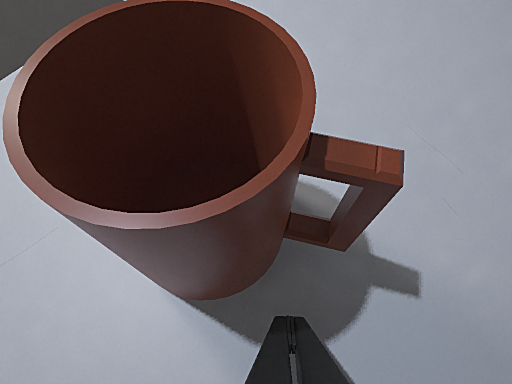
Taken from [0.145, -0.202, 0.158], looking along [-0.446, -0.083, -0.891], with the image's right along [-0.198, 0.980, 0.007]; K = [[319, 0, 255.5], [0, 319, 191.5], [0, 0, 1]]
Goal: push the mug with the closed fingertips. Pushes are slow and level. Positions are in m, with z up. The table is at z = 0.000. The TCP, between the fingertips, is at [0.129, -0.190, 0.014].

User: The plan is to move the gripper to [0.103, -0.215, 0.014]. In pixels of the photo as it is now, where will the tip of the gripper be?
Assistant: [242, 249]

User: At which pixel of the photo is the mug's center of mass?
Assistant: [211, 188]

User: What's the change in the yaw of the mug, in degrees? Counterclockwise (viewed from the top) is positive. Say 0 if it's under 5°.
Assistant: 0
